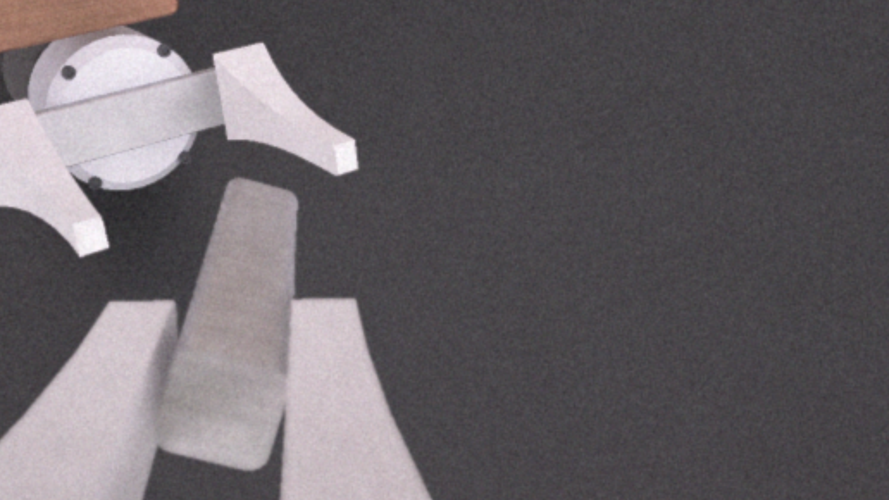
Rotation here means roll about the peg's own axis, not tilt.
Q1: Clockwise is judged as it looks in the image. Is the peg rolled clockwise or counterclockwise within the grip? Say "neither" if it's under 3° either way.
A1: Clockwise
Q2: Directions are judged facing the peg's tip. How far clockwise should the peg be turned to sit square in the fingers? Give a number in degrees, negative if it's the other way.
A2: 16
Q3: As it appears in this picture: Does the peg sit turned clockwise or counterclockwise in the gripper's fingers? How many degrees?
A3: 16° clockwise
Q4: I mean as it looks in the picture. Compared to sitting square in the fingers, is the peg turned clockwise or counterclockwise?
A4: Clockwise
